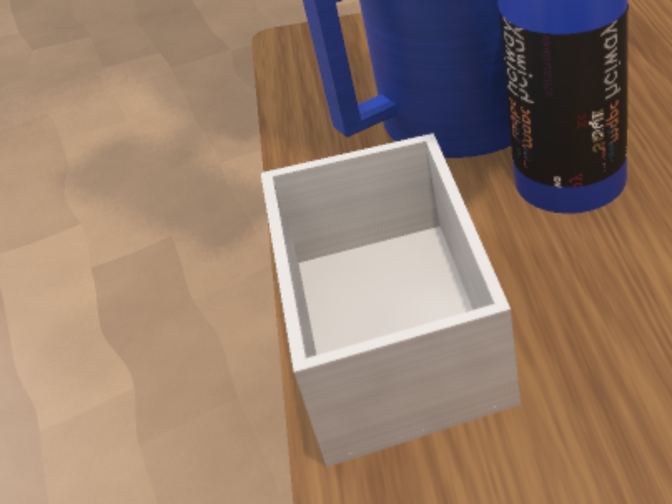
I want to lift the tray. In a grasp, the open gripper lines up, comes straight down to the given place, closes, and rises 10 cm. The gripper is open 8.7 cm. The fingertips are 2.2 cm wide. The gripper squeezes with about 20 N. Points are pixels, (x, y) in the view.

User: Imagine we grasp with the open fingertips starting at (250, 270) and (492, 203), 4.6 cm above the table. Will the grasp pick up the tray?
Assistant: Yes.
